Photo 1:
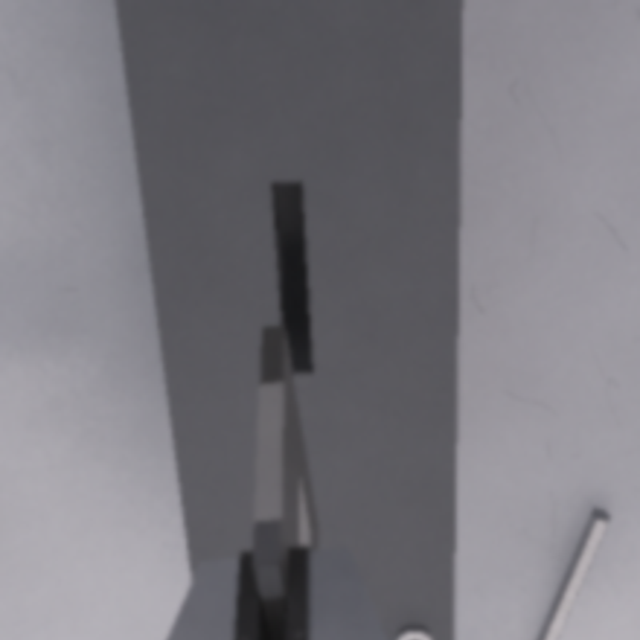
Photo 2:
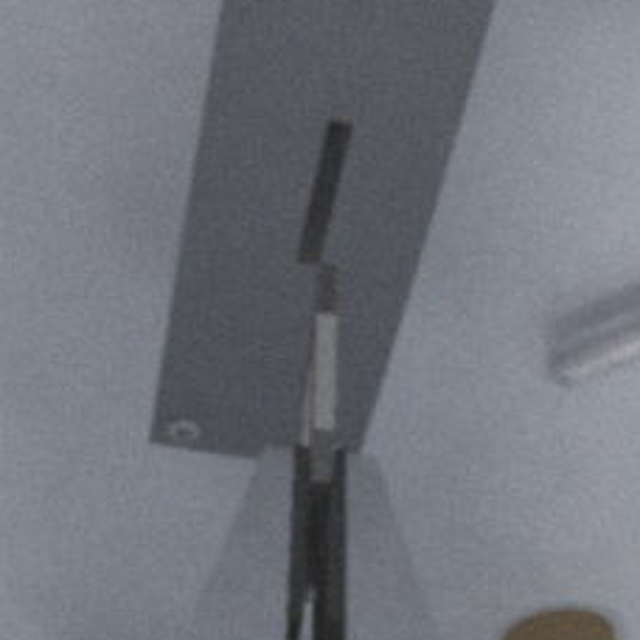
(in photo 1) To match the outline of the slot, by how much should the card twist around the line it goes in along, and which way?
Clockwise, 4.7°.

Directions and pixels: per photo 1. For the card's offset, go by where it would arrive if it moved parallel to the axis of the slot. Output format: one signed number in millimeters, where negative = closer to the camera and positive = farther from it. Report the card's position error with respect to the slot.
-1.0

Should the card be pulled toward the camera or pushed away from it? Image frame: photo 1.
pushed

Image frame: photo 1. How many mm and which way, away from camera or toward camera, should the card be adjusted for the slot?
1.0 mm away from the camera.
